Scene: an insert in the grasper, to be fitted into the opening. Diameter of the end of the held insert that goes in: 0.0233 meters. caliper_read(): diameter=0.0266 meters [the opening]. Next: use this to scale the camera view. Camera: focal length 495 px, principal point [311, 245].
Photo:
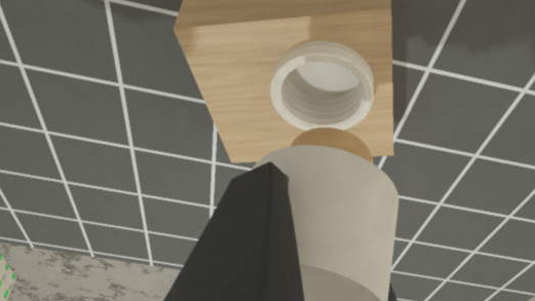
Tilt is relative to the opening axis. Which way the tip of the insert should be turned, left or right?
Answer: It should be turned to the left.
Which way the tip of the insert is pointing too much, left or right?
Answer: It points too much to the right.
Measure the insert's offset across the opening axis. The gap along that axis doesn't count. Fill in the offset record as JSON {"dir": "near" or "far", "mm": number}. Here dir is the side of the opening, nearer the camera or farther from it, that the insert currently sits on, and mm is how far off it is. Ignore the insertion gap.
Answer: {"dir": "near", "mm": 7.3}
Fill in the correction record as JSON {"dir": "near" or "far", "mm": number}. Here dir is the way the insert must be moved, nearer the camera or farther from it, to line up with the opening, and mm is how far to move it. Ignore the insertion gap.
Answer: {"dir": "far", "mm": 7.3}
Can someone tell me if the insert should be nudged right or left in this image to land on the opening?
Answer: It should be nudged left.
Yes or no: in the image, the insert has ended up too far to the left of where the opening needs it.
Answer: No
